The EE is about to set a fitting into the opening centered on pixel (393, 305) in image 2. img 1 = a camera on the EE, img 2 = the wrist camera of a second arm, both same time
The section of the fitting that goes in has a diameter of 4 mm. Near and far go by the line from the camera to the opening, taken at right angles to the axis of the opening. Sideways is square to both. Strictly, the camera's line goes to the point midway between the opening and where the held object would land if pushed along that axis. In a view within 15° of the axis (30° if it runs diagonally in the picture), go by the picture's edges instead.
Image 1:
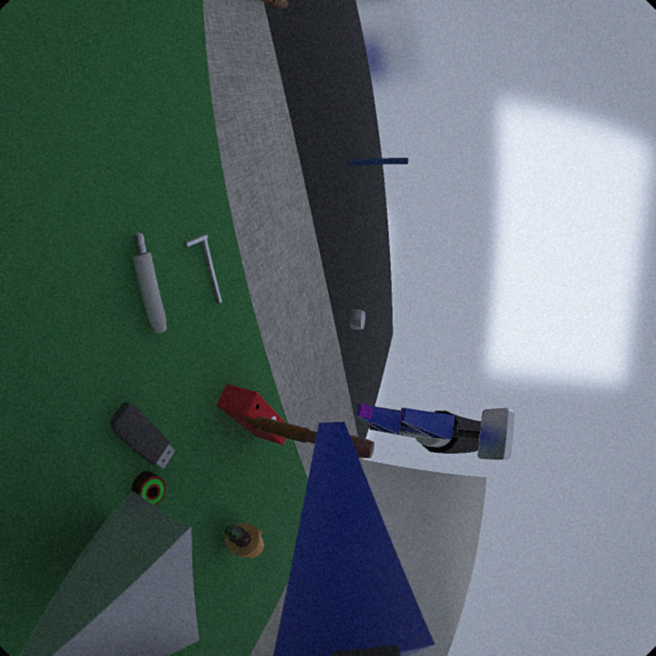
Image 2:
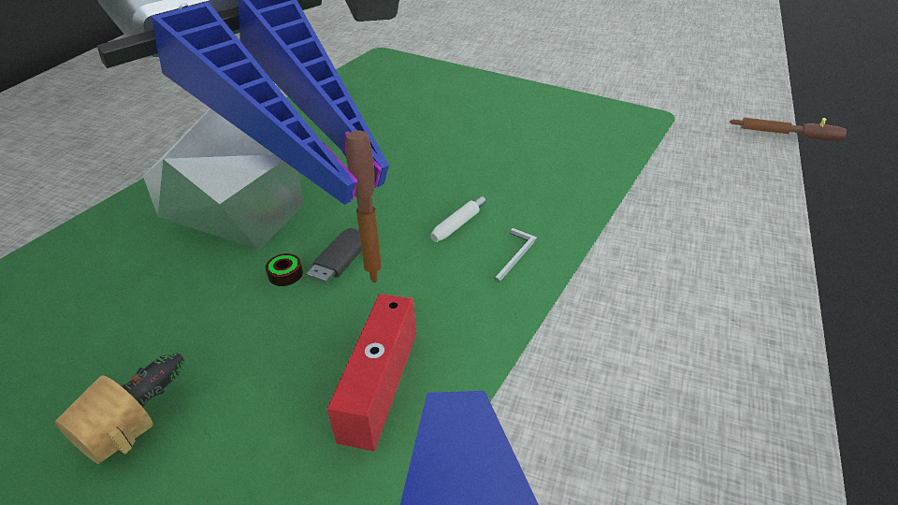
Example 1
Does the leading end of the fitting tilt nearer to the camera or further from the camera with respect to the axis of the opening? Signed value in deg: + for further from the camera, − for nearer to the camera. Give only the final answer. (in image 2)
-3
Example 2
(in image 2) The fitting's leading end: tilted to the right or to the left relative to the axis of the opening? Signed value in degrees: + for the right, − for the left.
-1
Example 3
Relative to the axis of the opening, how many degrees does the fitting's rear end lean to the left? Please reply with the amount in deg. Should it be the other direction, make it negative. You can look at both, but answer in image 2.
-1
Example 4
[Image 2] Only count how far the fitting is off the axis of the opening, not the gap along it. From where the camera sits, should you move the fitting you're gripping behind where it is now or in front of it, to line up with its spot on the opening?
In front
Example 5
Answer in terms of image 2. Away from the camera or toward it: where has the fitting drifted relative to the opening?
Away from it
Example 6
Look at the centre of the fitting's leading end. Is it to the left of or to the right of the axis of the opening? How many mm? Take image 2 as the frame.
left, 8 mm
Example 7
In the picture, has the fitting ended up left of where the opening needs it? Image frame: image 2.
Yes
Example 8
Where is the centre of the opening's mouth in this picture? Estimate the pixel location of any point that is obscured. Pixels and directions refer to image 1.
(257, 406)
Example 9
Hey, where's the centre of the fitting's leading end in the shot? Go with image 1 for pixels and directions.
(246, 418)
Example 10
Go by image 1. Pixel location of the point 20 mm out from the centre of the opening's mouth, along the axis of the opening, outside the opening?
(282, 413)
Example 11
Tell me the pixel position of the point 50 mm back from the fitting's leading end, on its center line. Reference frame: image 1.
(316, 438)
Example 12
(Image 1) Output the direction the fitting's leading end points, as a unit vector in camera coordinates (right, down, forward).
[-0.92, -0.07, 0.39]
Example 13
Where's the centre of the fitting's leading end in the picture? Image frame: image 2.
(374, 281)
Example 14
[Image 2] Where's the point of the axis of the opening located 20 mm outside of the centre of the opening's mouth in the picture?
(389, 275)
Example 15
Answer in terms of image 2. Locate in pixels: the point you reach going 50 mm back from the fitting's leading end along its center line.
(364, 198)
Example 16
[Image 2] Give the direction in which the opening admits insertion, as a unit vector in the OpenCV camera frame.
[0.02, 0.76, 0.65]
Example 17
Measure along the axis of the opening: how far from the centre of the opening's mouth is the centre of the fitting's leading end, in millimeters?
3 mm
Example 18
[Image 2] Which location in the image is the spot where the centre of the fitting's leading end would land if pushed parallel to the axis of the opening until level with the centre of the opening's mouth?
(375, 285)
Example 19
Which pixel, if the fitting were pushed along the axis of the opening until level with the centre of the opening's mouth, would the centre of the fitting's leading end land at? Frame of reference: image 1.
(242, 417)
